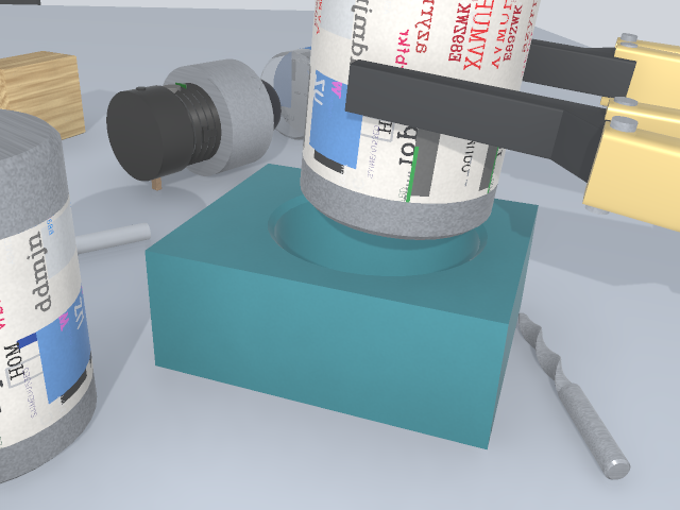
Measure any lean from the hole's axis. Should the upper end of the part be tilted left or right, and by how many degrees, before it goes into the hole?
Left, 4 degrees

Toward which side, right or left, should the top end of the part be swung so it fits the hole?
left

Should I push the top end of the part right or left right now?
Left

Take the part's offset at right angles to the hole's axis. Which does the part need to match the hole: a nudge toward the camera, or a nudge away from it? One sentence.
It needs a nudge away from the camera.

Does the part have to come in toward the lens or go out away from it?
out

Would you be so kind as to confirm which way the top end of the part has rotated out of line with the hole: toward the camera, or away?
Toward

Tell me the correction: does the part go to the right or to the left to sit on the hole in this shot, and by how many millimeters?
To the left, 4.5 millimeters
